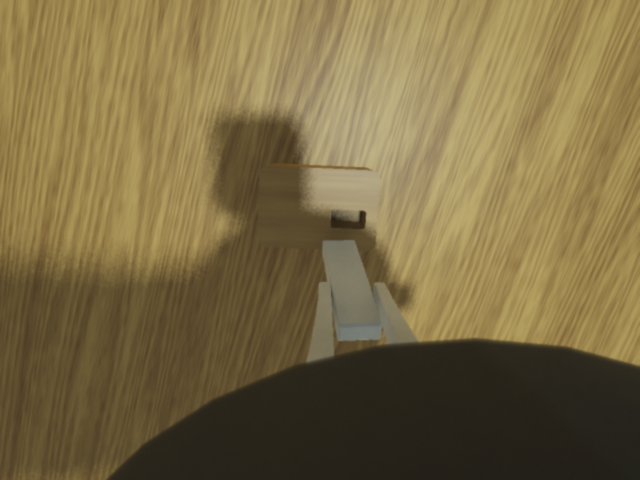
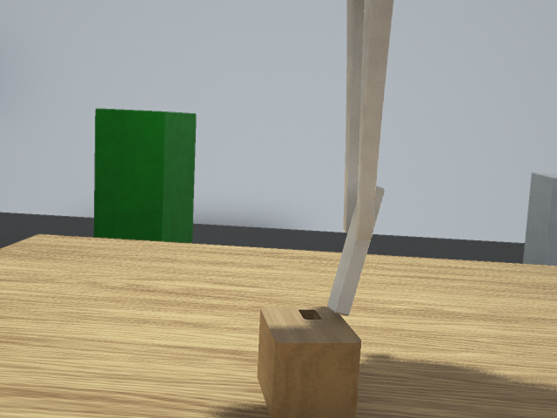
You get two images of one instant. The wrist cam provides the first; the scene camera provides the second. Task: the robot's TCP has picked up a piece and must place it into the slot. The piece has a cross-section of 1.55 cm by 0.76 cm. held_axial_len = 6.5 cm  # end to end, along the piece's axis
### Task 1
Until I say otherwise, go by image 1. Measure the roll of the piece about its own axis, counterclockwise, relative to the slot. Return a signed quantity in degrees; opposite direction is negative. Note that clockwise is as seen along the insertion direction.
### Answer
2
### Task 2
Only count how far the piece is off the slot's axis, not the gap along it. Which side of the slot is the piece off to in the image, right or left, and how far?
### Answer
Left, 4.8 mm
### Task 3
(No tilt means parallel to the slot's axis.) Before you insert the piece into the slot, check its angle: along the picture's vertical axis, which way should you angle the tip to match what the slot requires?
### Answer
Down
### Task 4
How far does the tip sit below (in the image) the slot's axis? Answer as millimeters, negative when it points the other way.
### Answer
12.9
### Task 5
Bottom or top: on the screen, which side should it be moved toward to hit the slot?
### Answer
top
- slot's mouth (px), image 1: [348, 219]
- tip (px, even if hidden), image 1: [338, 246]
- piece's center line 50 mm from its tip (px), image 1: [353, 307]
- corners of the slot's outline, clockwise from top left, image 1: [331, 209], [366, 210], [365, 229], [330, 227]
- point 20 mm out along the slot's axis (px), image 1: [350, 226]
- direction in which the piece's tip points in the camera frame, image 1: [-0.08, -0.45, 0.89]
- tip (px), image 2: [337, 312]
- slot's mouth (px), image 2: [309, 314]
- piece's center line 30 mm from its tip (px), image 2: [353, 254]
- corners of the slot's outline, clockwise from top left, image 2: [297, 309], [315, 309], [322, 319], [304, 319]
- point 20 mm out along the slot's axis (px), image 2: [311, 275]
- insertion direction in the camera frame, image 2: [-0.05, 0.99, 0.13]
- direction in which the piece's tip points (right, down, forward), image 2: [-0.28, 0.96, -0.01]
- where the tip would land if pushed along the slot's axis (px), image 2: [337, 316]
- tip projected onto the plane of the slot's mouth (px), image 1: [338, 245]
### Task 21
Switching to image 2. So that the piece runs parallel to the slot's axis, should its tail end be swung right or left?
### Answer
left
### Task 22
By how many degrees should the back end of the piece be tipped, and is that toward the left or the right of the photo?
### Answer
13°, toward the left.
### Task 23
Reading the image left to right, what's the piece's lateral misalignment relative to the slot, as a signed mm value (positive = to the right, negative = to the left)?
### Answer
+13.7 mm
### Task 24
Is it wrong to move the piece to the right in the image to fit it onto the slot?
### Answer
Yes
